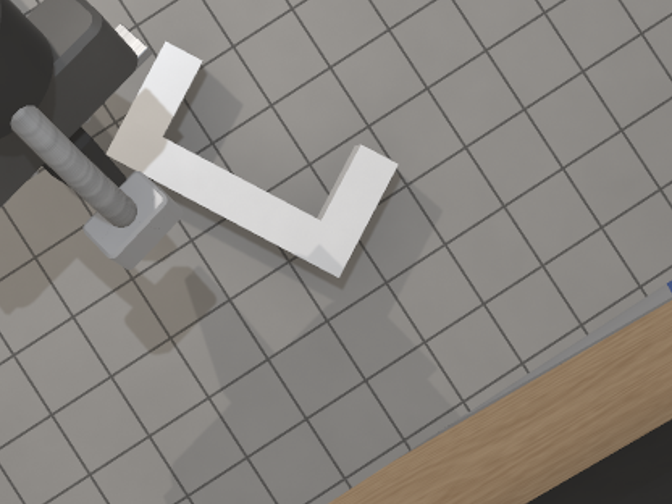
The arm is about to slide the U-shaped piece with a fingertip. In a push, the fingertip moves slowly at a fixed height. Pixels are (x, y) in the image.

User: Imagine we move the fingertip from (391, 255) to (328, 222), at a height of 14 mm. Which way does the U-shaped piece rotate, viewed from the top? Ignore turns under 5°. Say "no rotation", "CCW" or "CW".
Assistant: no rotation
